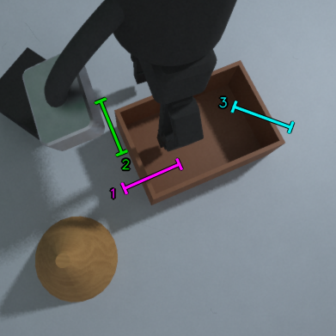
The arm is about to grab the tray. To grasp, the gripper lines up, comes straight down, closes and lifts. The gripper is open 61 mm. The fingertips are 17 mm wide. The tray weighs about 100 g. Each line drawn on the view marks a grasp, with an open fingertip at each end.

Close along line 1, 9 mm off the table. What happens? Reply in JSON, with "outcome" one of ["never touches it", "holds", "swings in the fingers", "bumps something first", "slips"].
{"outcome": "holds"}
